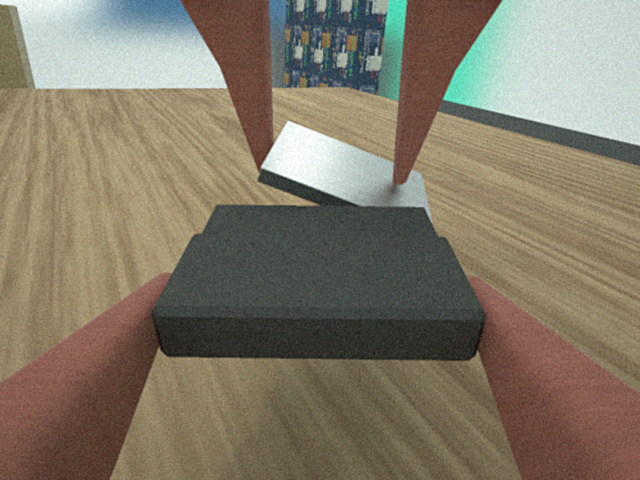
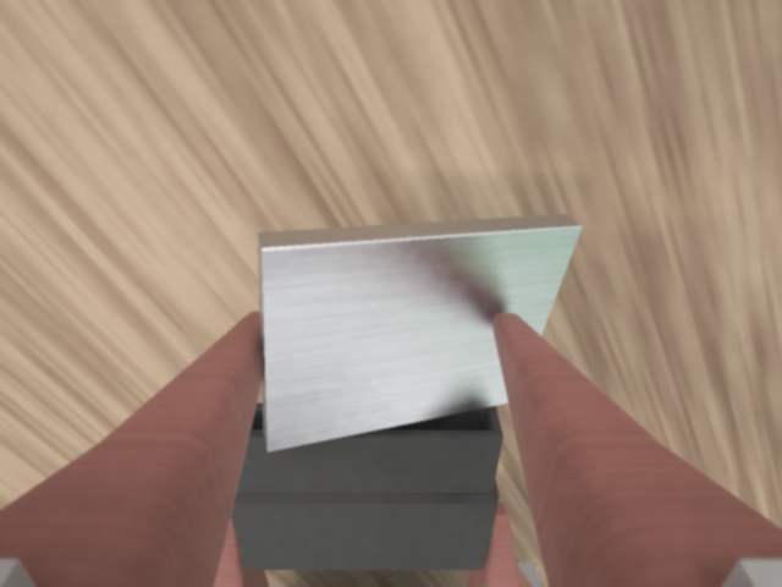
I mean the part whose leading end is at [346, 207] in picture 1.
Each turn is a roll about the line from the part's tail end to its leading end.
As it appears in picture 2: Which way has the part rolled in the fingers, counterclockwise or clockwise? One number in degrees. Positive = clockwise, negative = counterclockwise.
-19
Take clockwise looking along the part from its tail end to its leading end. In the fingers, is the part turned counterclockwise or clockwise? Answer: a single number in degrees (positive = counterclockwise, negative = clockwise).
19
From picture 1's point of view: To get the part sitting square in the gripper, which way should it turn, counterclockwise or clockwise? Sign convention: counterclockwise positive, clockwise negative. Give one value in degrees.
19
